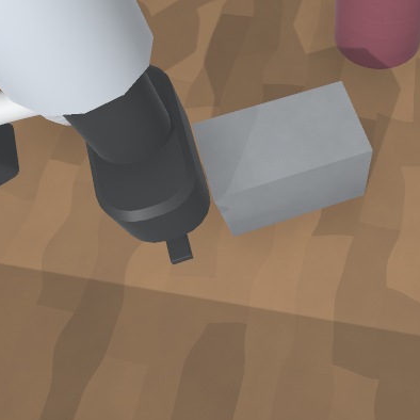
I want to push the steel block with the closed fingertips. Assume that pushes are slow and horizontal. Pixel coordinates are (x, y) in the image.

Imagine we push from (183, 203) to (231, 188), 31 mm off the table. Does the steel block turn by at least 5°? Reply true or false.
false
